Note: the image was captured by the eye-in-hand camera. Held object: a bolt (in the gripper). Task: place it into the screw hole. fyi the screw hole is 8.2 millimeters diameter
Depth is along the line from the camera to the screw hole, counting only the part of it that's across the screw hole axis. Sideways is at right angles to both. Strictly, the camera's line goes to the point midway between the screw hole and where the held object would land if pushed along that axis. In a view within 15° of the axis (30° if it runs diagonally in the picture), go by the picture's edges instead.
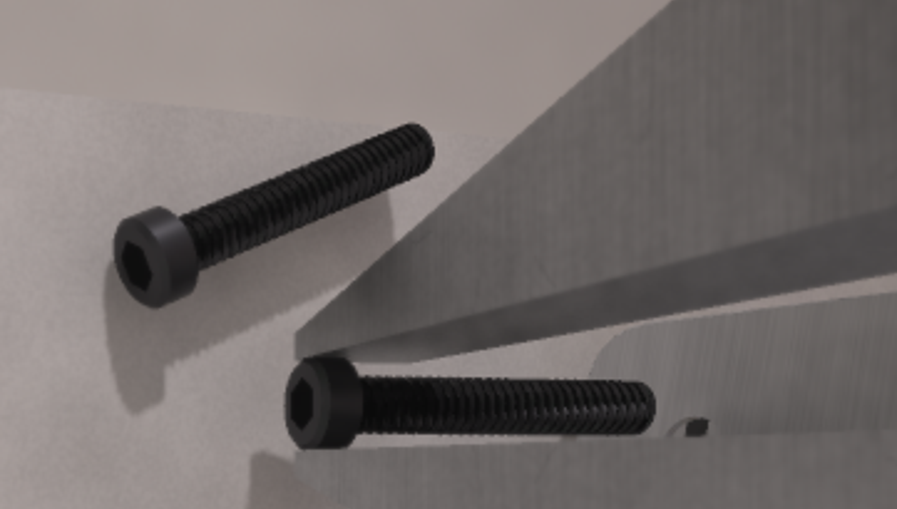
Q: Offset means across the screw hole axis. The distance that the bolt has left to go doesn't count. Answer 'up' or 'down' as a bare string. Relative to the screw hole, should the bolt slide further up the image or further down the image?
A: down

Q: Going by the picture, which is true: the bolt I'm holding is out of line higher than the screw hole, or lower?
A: higher

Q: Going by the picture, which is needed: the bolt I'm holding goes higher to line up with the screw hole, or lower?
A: lower

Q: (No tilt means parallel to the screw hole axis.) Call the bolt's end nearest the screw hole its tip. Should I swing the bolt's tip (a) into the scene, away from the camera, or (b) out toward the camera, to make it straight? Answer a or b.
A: a

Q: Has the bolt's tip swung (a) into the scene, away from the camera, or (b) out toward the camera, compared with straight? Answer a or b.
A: b

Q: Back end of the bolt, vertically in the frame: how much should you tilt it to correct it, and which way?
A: 15.4°, up

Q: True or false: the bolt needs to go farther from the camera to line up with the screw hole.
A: False

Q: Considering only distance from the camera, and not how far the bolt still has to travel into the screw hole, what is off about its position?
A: It is too far from the camera
